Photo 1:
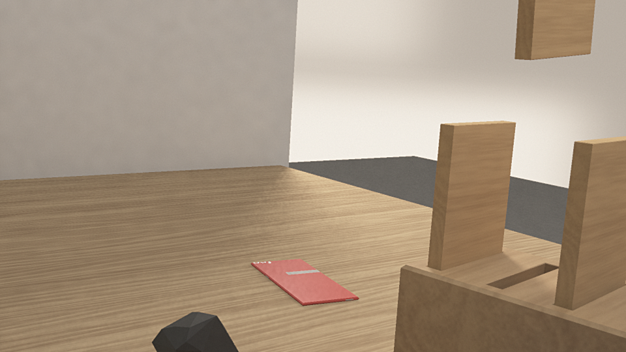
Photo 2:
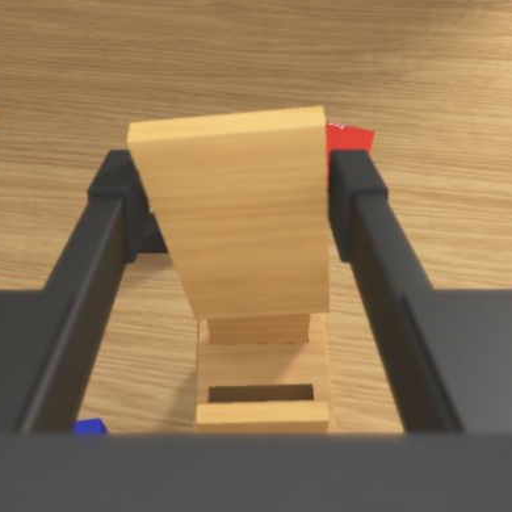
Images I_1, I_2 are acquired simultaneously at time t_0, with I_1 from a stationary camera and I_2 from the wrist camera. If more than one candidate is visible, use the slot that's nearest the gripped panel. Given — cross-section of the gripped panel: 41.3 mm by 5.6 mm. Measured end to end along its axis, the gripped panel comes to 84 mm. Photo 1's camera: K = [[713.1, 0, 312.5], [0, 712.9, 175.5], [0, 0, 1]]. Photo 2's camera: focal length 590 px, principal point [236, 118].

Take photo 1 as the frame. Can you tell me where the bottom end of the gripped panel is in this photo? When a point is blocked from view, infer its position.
[554, 56]

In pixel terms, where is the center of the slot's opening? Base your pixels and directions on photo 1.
[525, 275]

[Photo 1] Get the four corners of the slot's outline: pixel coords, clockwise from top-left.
[485, 284], [545, 262], [561, 267], [502, 289]

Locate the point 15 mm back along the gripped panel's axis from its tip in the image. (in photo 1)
[558, 9]

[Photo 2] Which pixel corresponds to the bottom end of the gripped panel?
[261, 308]

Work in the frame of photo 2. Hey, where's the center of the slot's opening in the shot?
[260, 393]

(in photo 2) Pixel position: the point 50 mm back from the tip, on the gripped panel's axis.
[243, 215]

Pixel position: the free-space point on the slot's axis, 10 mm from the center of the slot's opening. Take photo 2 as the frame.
[260, 383]

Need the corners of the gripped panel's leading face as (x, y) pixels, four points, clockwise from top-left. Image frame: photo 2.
[196, 303], [327, 296], [329, 313], [195, 320]

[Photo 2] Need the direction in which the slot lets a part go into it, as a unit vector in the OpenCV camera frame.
[0.04, 0.70, 0.71]

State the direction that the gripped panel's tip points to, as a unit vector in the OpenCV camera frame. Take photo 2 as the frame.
[0.12, 0.69, 0.71]

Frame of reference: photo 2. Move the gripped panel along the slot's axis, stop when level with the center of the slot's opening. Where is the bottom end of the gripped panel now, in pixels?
[262, 395]

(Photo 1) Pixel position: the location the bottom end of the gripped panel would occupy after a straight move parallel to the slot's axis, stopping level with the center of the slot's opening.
[529, 275]

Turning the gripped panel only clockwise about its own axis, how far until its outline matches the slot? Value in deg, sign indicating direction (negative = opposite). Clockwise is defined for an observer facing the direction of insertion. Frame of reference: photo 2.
0

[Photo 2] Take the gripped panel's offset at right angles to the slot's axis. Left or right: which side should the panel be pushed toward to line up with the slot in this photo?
left

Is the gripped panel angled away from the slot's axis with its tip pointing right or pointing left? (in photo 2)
right

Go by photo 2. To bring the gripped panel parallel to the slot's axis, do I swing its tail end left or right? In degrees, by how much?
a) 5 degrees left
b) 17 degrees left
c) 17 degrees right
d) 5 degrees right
d

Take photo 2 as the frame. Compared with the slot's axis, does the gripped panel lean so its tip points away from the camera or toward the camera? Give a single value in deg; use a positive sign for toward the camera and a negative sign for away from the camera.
0

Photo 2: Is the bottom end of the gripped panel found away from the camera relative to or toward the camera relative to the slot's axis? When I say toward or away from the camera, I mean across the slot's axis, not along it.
toward

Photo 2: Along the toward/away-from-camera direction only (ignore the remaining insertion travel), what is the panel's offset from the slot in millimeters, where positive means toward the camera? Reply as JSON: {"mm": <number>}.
{"mm": 1}
